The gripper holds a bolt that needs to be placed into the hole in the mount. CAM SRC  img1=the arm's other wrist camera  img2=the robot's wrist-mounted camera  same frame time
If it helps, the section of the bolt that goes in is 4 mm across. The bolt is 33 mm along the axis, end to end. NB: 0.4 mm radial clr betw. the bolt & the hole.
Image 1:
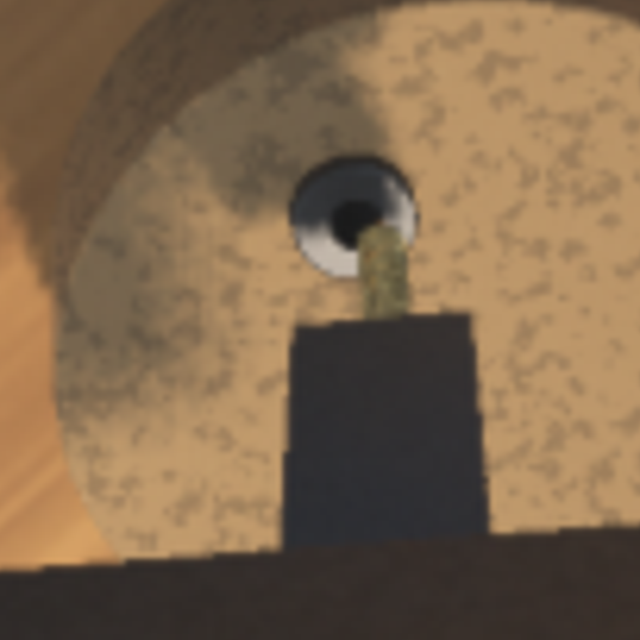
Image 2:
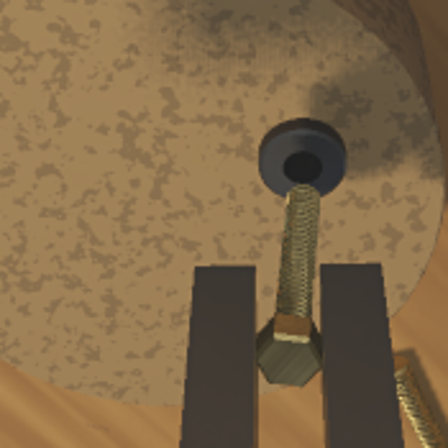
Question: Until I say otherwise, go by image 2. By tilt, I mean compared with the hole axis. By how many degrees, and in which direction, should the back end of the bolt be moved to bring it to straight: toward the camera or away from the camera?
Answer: 6°, away from the camera

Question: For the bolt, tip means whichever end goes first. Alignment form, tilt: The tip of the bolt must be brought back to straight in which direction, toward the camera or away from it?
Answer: The tip must be brought back 6° toward the camera.

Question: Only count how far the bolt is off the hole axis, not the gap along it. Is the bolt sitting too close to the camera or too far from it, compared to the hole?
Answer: Too far

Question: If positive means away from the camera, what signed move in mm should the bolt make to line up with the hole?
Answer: -1.7 mm

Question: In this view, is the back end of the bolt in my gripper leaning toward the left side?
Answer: Yes

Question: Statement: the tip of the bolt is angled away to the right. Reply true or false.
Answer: true

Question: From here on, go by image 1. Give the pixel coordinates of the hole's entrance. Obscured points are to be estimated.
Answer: (356, 225)

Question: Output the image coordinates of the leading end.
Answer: (382, 243)

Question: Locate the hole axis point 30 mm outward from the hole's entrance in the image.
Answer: (408, 419)

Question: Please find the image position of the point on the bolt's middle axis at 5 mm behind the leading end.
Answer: (384, 276)

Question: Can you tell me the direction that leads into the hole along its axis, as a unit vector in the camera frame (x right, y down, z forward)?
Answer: [-0.06, -0.47, 0.88]

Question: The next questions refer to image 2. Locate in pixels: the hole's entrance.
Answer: (302, 167)

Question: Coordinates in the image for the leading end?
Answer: (303, 197)

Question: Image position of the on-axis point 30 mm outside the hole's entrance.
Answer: (309, 334)

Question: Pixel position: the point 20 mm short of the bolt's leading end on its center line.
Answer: (295, 291)

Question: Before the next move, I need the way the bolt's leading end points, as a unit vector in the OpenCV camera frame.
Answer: [0.13, -0.50, 0.86]

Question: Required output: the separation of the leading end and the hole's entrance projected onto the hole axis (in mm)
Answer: 3.8 mm

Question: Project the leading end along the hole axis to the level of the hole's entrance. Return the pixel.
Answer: (303, 179)

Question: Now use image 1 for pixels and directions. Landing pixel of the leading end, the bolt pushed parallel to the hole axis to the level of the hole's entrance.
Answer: (376, 221)
